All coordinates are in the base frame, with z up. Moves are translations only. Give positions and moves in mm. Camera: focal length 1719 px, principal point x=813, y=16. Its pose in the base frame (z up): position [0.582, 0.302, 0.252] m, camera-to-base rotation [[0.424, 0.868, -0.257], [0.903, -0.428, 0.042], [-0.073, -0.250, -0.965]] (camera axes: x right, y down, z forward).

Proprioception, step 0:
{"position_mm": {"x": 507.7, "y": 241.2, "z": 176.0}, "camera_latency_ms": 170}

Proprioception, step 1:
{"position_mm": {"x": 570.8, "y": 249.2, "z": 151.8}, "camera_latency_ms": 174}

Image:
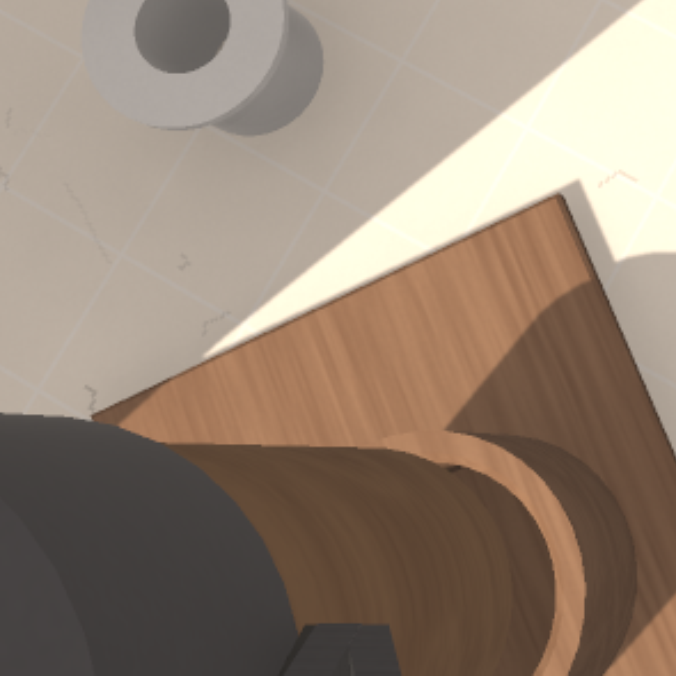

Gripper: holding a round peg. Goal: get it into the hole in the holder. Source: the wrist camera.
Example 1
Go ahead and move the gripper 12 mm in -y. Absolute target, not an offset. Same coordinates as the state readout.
{"x": 570.8, "y": 237.2, "z": 151.8}

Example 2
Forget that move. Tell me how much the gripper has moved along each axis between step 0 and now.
{"x": 63.1, "y": 8.0, "z": -24.2}
